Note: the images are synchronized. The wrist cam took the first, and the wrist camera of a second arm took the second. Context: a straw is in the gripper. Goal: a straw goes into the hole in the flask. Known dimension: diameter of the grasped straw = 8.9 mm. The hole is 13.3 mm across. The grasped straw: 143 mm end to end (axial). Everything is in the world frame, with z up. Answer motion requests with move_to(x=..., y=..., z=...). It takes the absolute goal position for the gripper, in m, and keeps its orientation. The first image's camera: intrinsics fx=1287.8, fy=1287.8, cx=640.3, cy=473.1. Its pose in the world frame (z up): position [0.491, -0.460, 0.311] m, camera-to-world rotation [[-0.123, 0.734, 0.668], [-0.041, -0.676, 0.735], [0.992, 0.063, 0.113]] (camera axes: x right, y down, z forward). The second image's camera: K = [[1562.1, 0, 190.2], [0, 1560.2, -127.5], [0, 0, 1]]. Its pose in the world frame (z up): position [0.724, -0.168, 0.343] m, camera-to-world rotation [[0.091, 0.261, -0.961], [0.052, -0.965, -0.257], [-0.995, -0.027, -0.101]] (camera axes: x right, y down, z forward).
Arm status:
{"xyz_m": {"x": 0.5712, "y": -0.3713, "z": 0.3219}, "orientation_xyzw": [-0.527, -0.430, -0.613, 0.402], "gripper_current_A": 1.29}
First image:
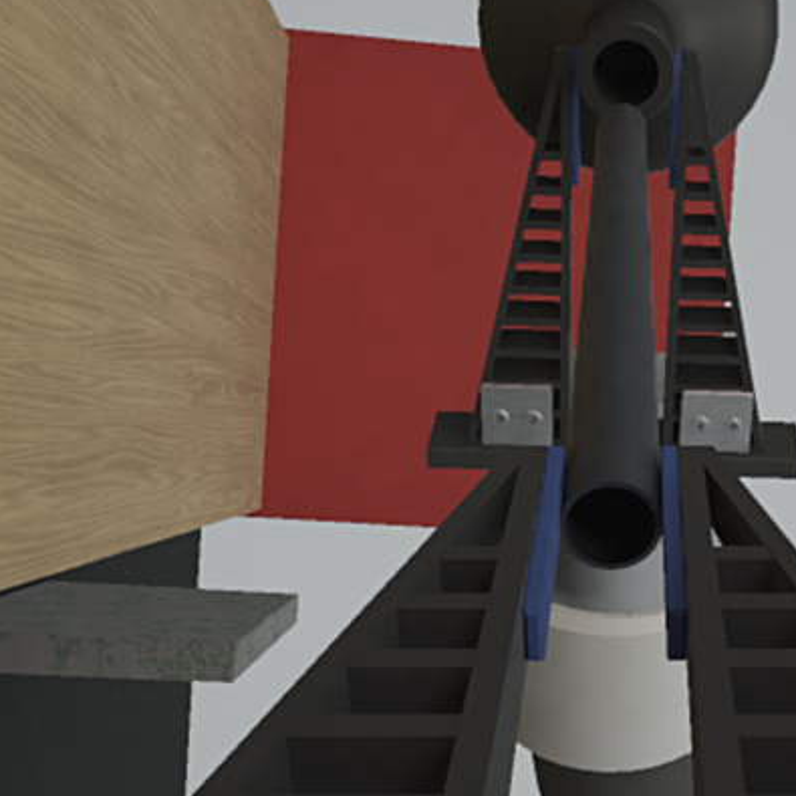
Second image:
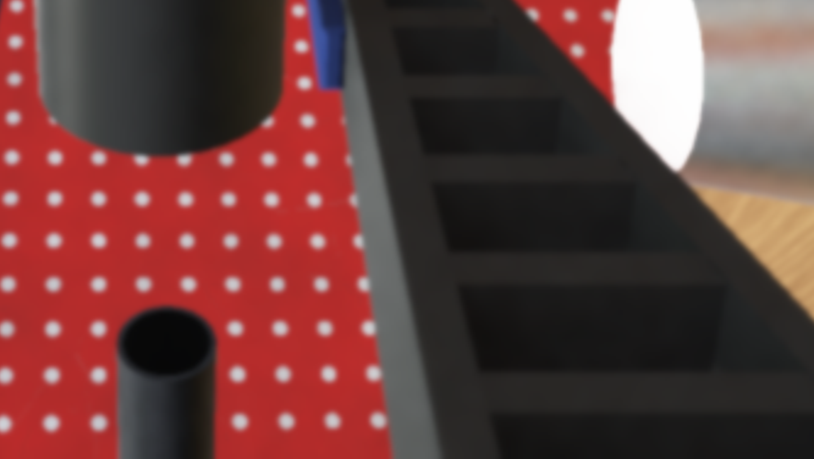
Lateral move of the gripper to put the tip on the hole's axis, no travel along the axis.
move_to(x=0.5671, y=-0.3704, z=0.3219)
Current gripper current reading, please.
1.29 A
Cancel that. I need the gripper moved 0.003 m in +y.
move_to(x=0.5712, y=-0.3683, z=0.3219)
